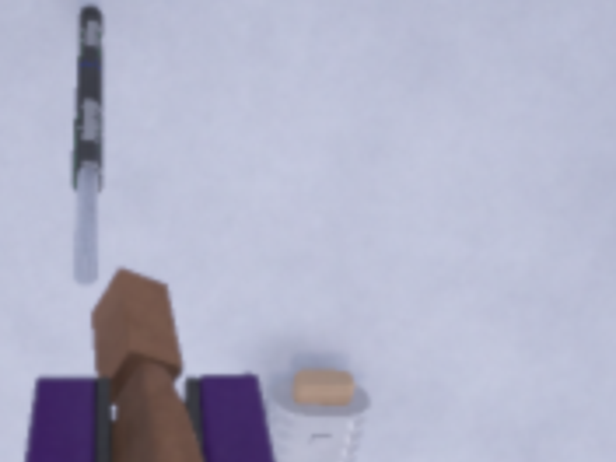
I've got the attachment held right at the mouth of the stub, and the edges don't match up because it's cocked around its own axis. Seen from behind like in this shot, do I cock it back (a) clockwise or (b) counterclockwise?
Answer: b
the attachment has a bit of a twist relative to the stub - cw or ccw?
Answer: cw
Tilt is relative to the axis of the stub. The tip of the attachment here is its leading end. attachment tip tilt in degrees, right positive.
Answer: -3
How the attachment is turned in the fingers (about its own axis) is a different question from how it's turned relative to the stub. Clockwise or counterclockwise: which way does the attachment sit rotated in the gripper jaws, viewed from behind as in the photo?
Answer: Clockwise
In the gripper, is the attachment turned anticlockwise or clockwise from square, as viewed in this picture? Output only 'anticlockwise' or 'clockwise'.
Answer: clockwise
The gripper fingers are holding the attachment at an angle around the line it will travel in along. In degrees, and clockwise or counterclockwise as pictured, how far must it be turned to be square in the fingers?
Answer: 28 degrees, counterclockwise
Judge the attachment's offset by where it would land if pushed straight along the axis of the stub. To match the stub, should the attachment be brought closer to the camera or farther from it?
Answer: Farther
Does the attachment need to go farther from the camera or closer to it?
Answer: Farther from the camera, by 2.7 mm.
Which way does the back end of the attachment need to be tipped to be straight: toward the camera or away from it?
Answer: The back end needs to be tipped toward the camera.
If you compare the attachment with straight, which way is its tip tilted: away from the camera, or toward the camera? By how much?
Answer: Toward the camera, 4 degrees
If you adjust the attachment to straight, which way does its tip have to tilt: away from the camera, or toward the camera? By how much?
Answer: Away from the camera, 4 degrees
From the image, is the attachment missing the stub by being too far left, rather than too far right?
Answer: No
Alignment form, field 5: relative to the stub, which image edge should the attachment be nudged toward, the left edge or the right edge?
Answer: Left edge
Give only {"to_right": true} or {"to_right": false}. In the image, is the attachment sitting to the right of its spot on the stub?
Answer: {"to_right": true}
